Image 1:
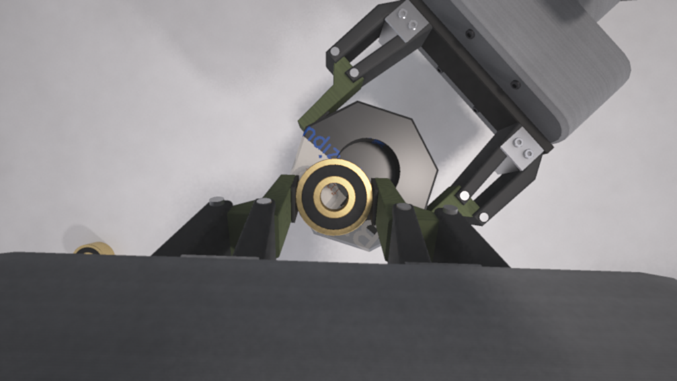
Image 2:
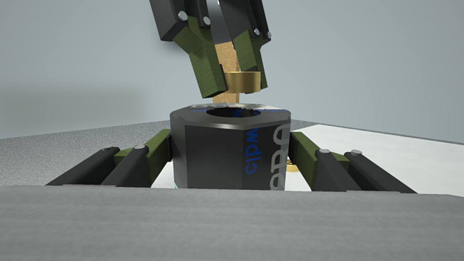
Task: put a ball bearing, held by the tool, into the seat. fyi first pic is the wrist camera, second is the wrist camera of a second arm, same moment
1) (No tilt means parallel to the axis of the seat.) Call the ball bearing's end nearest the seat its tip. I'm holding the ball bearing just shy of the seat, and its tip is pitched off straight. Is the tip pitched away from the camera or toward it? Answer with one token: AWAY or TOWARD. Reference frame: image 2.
TOWARD
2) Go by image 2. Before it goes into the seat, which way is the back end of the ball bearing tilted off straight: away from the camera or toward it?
The back end is tilted 1.7° away from the camera.
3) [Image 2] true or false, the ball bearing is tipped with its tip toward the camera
true
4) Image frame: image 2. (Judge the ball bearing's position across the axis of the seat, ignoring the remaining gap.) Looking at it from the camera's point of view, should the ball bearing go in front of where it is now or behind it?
front
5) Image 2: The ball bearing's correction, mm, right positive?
-1.5 mm
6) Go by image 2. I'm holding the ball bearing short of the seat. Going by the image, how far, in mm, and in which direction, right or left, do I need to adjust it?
1.5 mm, left
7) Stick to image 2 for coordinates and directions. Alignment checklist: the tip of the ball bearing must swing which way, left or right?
left
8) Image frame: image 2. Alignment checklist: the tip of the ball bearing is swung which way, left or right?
right
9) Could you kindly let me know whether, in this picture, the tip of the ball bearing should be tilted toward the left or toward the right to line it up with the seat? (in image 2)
The tip should be tilted toward the left.
